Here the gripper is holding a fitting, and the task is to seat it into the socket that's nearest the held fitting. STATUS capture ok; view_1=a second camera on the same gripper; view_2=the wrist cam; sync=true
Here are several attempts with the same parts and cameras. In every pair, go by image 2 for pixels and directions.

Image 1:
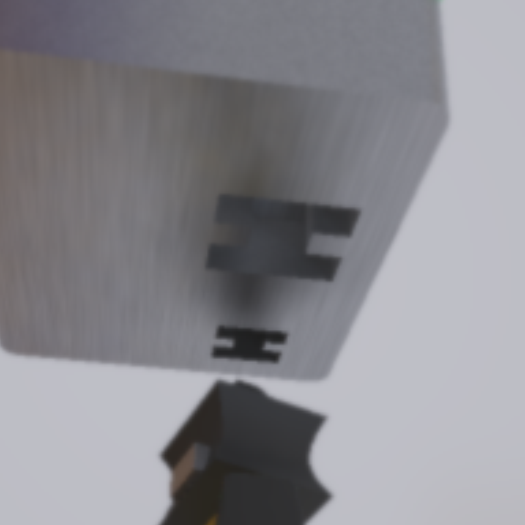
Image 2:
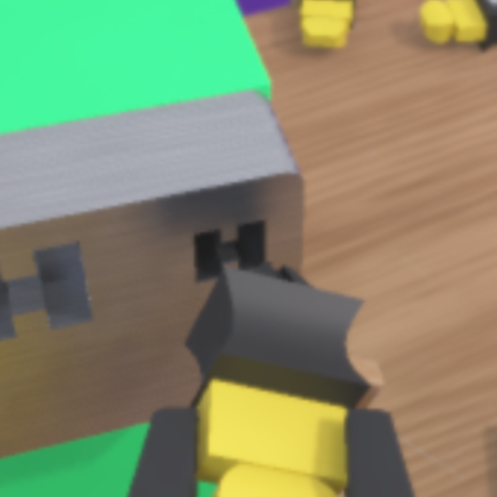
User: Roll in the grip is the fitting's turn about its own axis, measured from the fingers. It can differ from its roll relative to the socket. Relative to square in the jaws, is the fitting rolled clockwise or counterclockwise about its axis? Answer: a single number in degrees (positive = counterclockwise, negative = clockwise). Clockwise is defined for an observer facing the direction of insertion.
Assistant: -19.9
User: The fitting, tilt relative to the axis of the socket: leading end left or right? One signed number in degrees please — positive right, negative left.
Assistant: 15.9
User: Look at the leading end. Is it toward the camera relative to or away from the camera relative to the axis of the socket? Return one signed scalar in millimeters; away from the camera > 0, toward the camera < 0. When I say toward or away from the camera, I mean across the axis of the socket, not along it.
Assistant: 1.2
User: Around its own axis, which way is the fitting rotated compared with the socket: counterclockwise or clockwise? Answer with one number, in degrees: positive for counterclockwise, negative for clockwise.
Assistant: -19.9
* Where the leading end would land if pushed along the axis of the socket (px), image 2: (263, 245)
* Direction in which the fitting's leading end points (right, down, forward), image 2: [0.00, -0.68, 0.73]

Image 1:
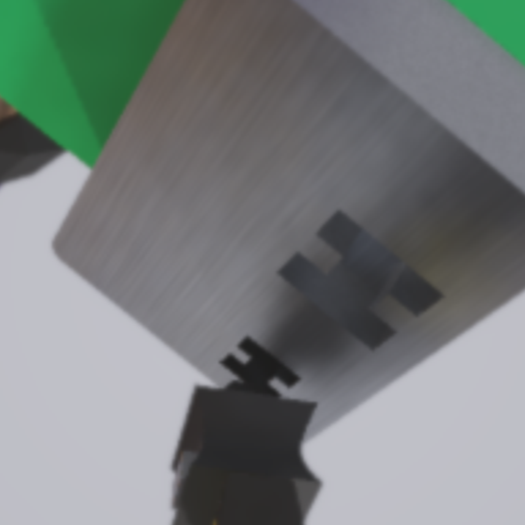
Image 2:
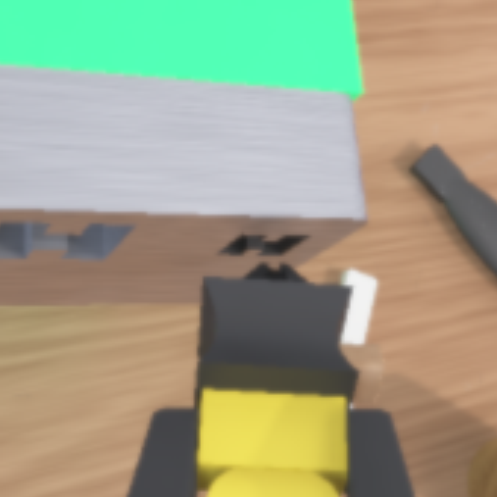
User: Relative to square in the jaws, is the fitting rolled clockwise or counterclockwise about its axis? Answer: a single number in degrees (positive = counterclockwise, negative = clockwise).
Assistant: -5.0
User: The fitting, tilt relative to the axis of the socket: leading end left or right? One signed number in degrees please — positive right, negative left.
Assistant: 4.6
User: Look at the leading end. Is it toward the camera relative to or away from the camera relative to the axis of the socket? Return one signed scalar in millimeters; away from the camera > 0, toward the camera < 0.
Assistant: 0.9
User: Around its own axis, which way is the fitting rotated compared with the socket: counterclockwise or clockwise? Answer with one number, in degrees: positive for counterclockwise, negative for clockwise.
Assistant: 16.3
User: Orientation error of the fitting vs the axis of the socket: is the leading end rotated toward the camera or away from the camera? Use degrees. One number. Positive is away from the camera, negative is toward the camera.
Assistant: 27.3
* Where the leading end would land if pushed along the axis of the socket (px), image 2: (270, 246)
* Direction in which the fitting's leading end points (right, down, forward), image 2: [0.00, -0.68, 0.73]

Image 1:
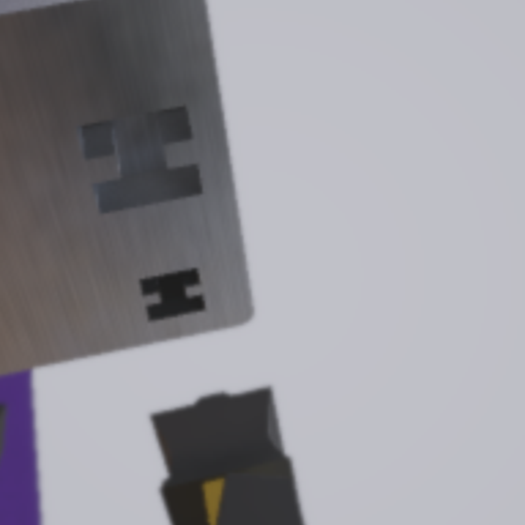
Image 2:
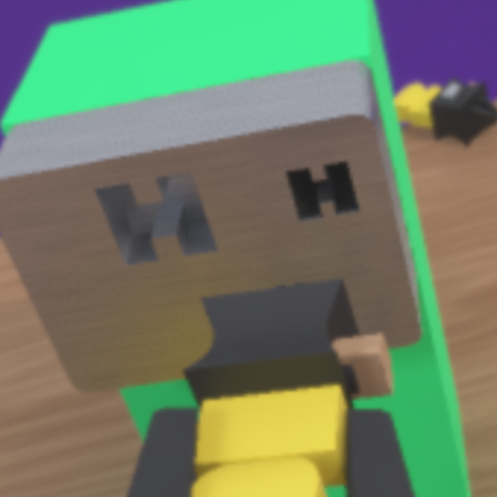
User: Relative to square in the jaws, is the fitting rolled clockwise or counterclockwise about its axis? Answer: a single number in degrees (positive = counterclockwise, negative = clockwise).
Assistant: 15.7
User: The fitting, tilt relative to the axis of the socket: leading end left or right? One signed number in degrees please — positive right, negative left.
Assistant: 3.4
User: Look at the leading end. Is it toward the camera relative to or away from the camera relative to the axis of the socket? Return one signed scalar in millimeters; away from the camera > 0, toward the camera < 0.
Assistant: -2.6
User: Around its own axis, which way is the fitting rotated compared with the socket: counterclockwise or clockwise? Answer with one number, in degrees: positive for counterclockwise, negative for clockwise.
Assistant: 1.5
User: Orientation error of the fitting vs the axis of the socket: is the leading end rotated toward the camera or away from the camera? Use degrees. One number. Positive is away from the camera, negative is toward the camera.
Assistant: -0.5
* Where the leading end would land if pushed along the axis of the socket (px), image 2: (299, 178)
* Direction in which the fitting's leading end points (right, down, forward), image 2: [0.10, -0.55, 0.83]

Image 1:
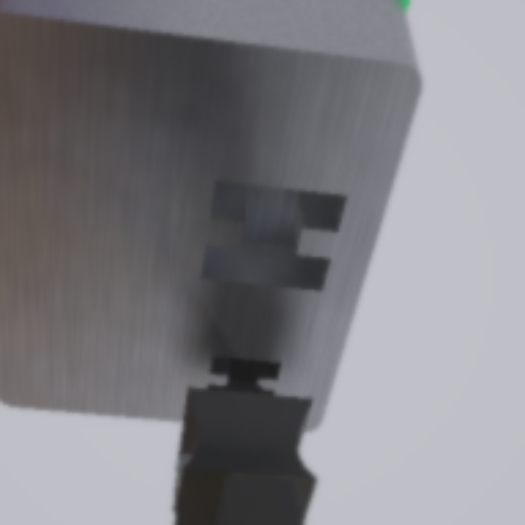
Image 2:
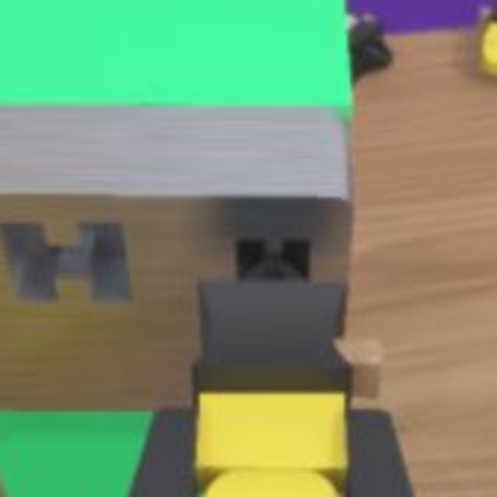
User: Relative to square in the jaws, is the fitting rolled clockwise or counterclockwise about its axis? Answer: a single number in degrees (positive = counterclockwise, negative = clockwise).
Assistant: 0.0
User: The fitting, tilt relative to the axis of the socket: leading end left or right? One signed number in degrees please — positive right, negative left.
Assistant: 0.0
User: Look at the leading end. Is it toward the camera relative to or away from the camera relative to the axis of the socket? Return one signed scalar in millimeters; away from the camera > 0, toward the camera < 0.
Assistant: 0.0
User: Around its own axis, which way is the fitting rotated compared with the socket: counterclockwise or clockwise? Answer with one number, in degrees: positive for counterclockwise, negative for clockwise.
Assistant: 0.0
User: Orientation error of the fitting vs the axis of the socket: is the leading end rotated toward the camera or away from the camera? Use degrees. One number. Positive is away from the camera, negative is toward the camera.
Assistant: 0.0
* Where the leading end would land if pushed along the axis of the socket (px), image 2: (273, 264)
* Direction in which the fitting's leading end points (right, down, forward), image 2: [0.00, -0.68, 0.73]

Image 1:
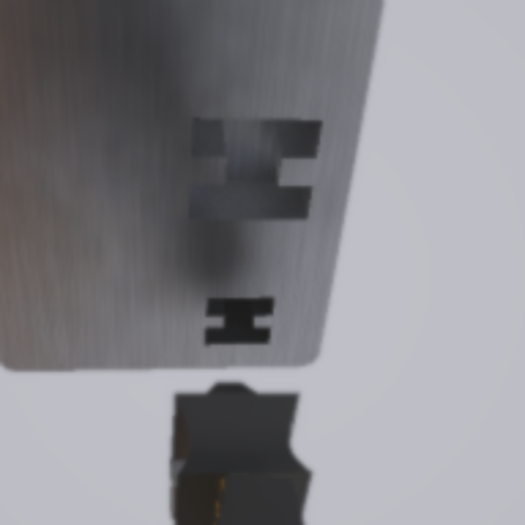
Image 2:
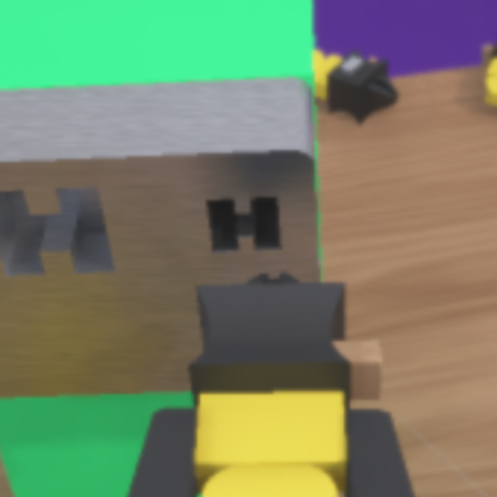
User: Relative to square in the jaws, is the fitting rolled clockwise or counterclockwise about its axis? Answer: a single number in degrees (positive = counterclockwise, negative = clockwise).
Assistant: 2.6
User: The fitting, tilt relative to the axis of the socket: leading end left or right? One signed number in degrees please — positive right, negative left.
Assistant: 0.2
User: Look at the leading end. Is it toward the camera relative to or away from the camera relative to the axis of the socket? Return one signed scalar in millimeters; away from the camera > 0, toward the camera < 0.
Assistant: 1.7
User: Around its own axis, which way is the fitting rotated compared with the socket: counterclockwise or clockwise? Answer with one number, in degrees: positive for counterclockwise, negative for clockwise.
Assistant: -1.1
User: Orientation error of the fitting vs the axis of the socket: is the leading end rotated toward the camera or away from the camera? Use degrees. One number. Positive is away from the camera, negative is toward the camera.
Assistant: -0.4
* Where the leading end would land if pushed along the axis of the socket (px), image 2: (274, 234)
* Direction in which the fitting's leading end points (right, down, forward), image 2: [0.00, -0.61, 0.79]
